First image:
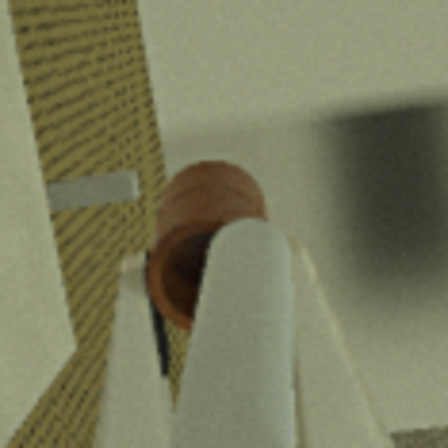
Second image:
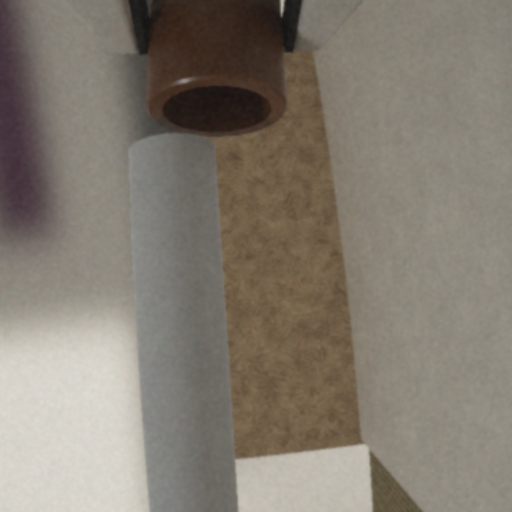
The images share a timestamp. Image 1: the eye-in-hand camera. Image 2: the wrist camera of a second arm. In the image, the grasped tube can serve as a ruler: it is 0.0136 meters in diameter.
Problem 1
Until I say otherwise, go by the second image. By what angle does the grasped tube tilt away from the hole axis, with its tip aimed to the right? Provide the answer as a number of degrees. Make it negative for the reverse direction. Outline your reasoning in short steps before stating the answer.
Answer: Tip at (171,149)
50 mm back along its center line: (191,471)
If it were straight, that would be at (174,473)
The difference has a component of 16.8 px to the right
At about 6.65 px/mm, that's 16.8 / 6.65 = 2.5 mm
Its rear end leans asin(2.5 / 50) = 3° that way, so its tip points to the left
So: -3
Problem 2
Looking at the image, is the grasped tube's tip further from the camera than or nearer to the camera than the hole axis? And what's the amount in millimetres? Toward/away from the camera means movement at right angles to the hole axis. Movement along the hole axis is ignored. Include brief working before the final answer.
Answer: The second image: tip at (171,149), hole at (216,110)
The first image: tip at (250,258), hole at (210,278)
Let g be the gap along the axis, d the offset away from the second image's camera, and s the offset to the right in the second image
s ≈ -7.0 mm
In the second image it looks 6.0 mm out along the axis: 0.9 g + 0.43 d + 0.02 s = 6.0
In the first image it looks -3.5 mm out along the axis: 0.36 g - 0.93 d + 0.11 s = -3.5
Solving: g = 4.6 mm, d = 4.7 mm
So: Further, 4.7 mm
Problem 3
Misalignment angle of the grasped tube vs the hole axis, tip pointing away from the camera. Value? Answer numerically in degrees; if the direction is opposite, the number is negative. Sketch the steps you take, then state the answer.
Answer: If it were straight, the grasped tube would be seen about 68° from end-on
It's seen about 69° from end-on
Its rear end leans 69 - 68 = 1° further from the camera, so its tip points nearer to the camera
So: -1
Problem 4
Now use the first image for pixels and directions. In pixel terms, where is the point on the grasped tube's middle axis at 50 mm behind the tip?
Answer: (236,396)
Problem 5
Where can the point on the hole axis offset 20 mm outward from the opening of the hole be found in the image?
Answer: (208,326)
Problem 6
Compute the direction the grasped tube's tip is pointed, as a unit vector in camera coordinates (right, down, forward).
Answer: [-0.01, -0.28, 0.96]
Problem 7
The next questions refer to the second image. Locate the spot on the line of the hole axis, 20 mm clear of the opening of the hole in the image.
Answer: (218,236)
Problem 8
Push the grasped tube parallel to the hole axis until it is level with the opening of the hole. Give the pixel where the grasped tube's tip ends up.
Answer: (172,123)
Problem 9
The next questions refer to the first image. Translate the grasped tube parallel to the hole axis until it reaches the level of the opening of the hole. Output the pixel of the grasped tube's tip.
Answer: (249,249)
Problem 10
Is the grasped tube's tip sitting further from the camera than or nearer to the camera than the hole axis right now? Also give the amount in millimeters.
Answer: Nearer, 5.2 mm
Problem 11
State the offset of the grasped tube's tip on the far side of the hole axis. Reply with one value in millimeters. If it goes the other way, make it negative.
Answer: -5.2
